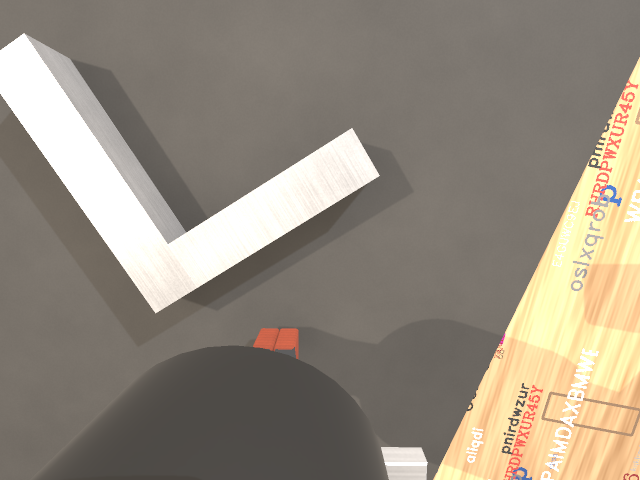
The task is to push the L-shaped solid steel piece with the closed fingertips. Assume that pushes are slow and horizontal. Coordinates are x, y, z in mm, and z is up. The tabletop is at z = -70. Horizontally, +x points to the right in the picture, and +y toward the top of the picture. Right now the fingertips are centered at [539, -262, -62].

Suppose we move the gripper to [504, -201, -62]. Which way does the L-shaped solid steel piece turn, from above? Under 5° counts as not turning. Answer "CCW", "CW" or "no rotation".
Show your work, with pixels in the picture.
The push goes from [279, 344] to [206, 224].
In the picture, it goes mostly up.
The center of mass is at [182, 194].
The push's line passes through the center of mass.
Pushing up, through the center of mass, slides it with almost no turn.
Answer: no rotation

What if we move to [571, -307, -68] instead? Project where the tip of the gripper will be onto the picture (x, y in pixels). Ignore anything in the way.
[341, 416]
